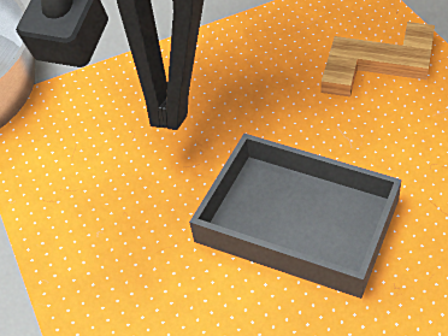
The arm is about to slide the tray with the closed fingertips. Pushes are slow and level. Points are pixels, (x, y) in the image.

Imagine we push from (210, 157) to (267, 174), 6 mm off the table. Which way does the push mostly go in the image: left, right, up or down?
right

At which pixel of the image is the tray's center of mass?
(299, 214)

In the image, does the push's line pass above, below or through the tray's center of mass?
Above it

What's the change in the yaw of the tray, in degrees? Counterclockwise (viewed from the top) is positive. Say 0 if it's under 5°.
-11
